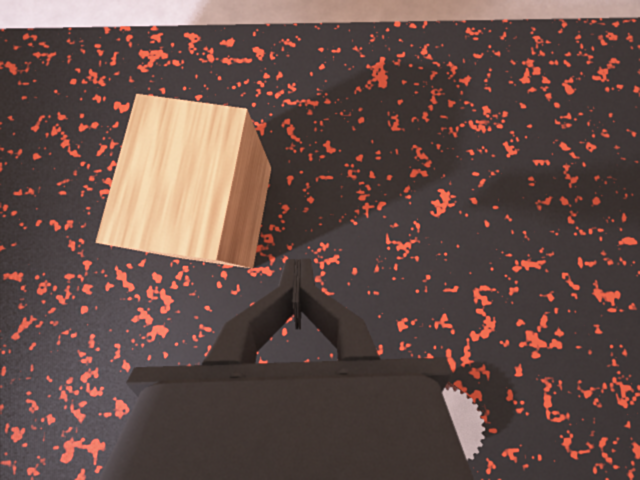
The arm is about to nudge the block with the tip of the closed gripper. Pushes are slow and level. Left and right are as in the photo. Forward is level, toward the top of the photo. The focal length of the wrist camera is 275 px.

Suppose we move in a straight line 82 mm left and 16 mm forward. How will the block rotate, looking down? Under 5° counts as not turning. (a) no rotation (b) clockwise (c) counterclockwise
b

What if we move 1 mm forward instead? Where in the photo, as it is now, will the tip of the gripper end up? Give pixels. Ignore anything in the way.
[299, 271]

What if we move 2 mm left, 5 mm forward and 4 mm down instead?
[296, 264]

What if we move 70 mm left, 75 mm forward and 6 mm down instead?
[182, 144]

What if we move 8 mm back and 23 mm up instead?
[295, 288]

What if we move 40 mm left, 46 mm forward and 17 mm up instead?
[215, 176]

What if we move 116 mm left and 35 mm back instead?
[67, 341]

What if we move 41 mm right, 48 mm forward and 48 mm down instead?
[361, 208]
